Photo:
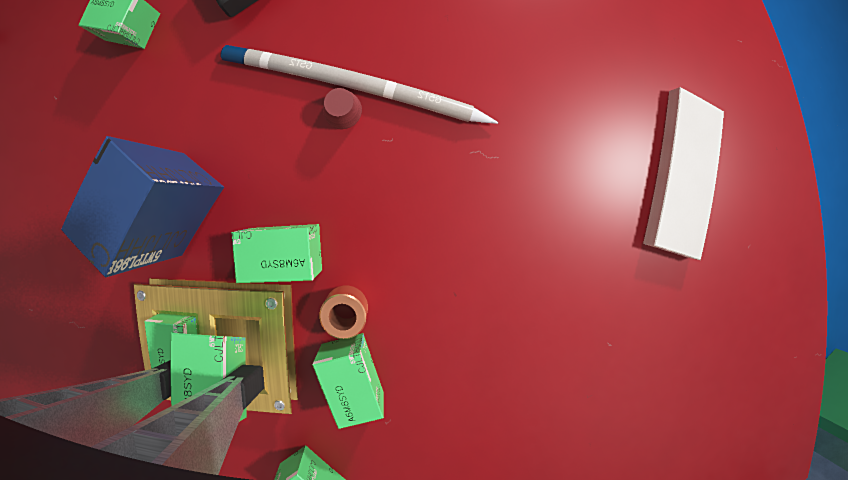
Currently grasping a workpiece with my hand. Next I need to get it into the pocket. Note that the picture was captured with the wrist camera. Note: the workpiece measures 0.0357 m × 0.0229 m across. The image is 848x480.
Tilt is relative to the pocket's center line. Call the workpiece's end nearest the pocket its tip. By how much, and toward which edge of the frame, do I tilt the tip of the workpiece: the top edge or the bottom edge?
19° toward the top edge
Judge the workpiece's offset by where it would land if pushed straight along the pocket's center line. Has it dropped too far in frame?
Yes
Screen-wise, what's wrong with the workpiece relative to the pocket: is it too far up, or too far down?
It's too far down on the screen.
